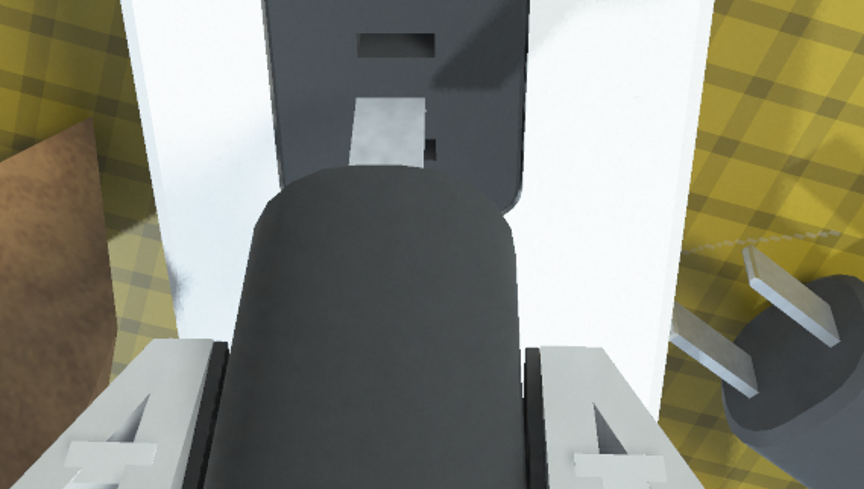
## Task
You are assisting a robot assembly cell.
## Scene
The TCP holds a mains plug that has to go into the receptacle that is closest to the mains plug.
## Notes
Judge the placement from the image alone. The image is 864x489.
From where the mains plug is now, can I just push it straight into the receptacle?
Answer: Yes. It's lined up and straight, so slide it straight in.
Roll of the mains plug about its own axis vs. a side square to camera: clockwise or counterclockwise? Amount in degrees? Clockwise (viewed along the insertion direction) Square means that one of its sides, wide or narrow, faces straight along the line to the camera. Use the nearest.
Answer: Counterclockwise, 5°
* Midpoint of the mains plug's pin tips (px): [393, 156]
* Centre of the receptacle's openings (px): [397, 99]
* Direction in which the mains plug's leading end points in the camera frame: [0.05, -0.60, 0.80]
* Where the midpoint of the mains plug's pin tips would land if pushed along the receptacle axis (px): [398, 100]
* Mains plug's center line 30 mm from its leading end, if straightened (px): [372, 396]
